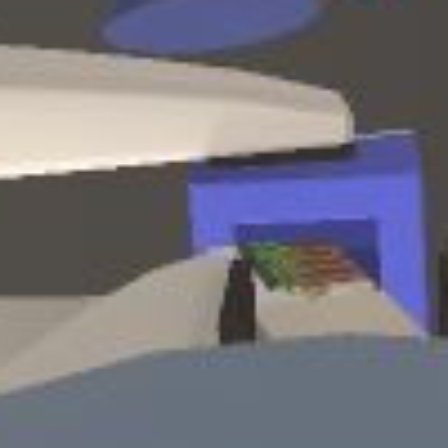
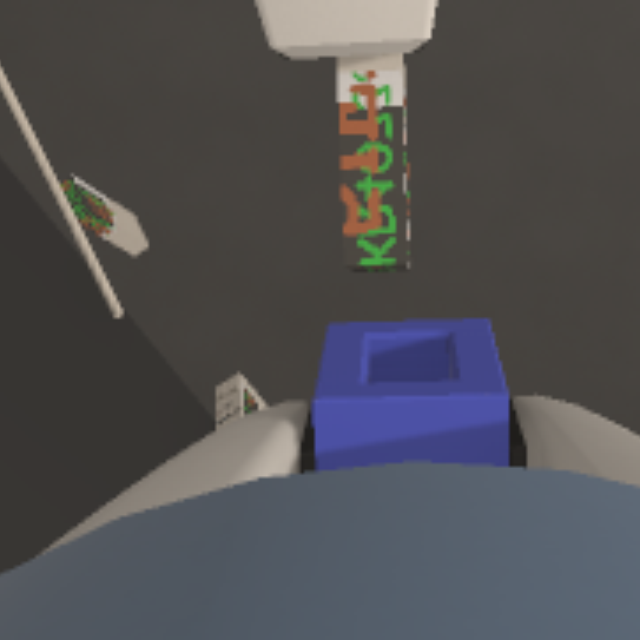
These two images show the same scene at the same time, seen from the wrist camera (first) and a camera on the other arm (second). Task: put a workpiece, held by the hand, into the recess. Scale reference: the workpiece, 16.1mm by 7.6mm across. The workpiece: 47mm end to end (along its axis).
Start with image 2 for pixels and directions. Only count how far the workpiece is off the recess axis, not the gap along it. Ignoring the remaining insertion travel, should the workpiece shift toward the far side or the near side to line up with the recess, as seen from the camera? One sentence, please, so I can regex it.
It should shift toward the far side.
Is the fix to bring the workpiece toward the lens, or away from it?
Away from the lens, 5.1 mm.
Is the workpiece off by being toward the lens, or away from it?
Toward the lens, 5.1 mm.
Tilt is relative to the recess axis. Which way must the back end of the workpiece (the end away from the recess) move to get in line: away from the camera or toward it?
Toward it
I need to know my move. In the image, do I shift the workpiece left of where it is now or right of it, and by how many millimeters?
Right of it, 3.4 mm
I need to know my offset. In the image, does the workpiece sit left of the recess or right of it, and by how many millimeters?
Left of it, 3.4 mm
